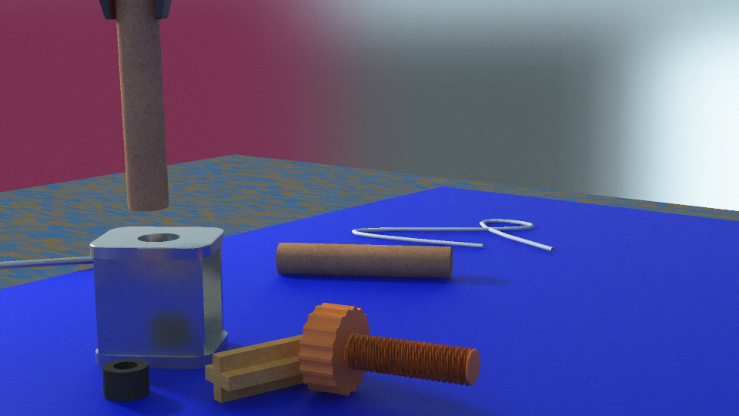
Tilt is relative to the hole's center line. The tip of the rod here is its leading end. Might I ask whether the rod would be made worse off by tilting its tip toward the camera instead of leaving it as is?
No

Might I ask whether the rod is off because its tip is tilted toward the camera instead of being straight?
No

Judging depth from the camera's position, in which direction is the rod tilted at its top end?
Toward the camera's position

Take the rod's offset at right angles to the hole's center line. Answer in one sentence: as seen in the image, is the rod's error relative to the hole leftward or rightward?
Its error is leftward.

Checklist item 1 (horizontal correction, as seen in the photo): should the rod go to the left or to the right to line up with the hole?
Right
